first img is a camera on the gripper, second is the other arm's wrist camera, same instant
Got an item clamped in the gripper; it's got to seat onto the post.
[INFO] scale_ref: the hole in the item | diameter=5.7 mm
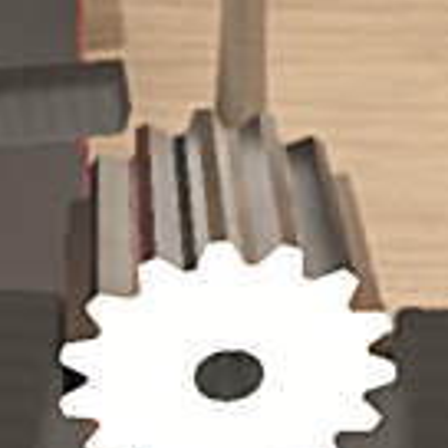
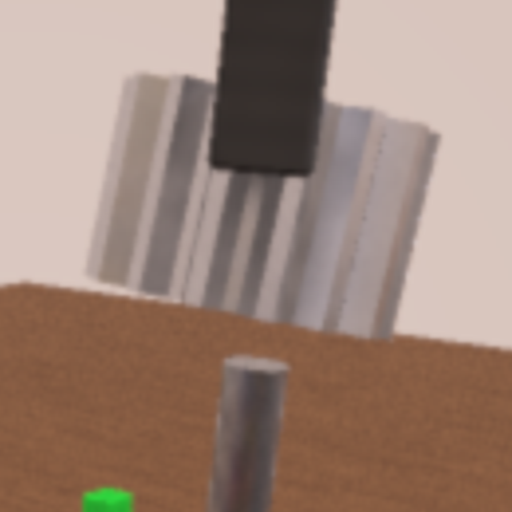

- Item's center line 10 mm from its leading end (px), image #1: (222, 316)
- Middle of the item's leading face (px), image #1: (212, 229)
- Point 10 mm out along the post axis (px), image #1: (236, 290)
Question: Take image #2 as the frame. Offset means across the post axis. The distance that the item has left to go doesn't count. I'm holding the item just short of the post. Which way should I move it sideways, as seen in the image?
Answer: Right.
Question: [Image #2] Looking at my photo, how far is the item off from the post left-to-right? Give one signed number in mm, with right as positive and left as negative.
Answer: -2.3 mm
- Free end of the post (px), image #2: (256, 363)
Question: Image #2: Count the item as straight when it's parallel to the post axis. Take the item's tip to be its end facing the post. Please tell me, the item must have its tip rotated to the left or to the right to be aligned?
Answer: To the right.
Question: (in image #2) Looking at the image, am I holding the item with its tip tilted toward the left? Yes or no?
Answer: Yes
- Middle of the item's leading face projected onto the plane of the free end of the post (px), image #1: (214, 196)
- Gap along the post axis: 4.9 mm
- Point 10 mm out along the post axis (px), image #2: (271, 244)
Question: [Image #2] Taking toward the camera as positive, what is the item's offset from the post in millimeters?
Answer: 2.1 mm
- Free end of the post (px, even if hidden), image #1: (238, 218)
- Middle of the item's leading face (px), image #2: (235, 306)
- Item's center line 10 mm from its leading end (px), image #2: (263, 183)
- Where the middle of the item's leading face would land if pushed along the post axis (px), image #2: (228, 365)
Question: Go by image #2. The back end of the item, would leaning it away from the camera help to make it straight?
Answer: No
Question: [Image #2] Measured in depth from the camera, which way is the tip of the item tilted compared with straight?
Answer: Toward the camera
